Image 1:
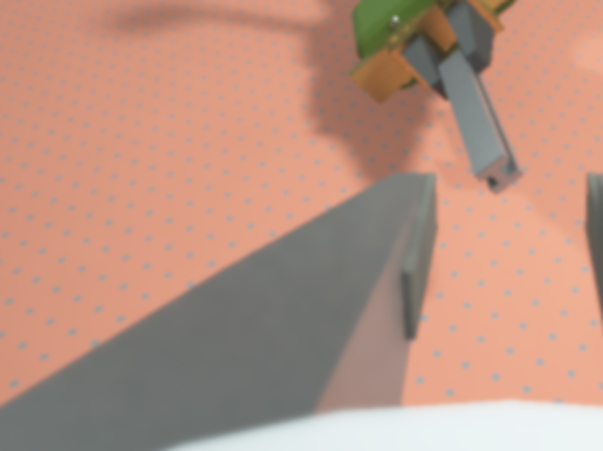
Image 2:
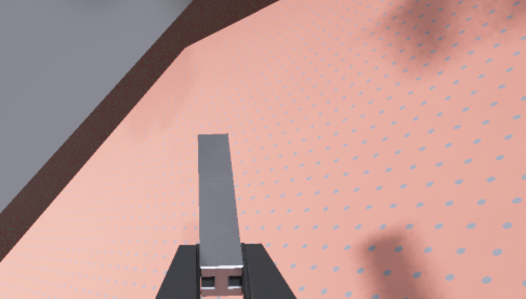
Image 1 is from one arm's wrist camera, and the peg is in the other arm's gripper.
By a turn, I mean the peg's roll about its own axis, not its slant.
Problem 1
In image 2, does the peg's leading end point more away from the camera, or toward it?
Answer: Away
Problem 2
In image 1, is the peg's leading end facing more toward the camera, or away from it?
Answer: Toward
